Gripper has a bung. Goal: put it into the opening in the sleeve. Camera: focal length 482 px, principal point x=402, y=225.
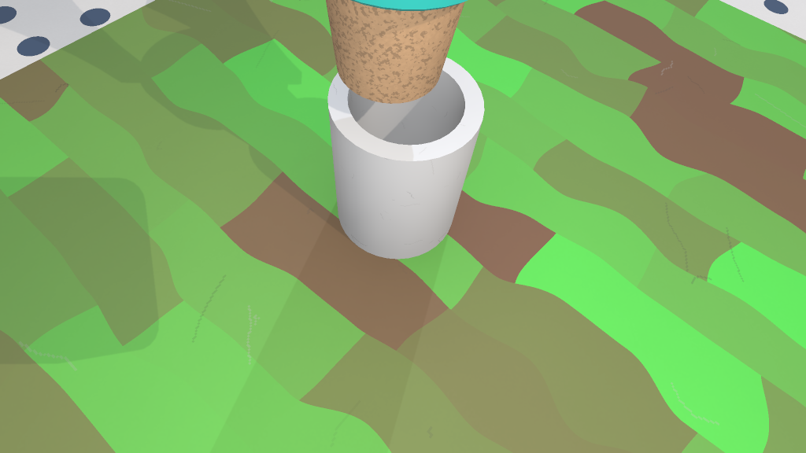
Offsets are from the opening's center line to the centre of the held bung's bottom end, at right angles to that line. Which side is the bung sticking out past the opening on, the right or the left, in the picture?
left
